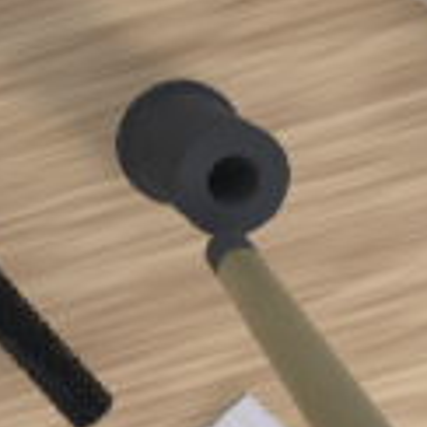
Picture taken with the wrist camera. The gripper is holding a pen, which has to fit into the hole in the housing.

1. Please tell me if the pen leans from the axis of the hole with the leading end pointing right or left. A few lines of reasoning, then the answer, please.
Leading end at (227, 249)
50 mm back along its center line: (288, 338)
If it were straight, that would be at (328, 338)
The difference has a component of 39.8 px left
At about 7.27 px/mm, that's 39.8 / 7.27 = 5.5 mm
Its back end leans asin(5.5 / 50) = 6° that way, so its leading end points right
So: Right

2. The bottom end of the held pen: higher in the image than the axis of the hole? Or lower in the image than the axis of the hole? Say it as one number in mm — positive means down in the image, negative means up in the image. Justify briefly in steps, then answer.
Leading end at (227, 249), hole at (233, 181)
Gap along the axis ≈ 0.5 mm
Pushed straight in, it lands at (226, 249)
Its miss has a component of 68.0 px down in the image
Scale that way ≈ 5.97 px/mm
Offset = 68.0 / 5.97 = 11.4 mm
So: 11.4
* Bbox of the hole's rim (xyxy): [207, 156, 258, 206]
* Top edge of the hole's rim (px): (235, 155)
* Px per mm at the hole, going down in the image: 6.1
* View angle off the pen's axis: 17°
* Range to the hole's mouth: 25.8 cm
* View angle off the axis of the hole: 20°
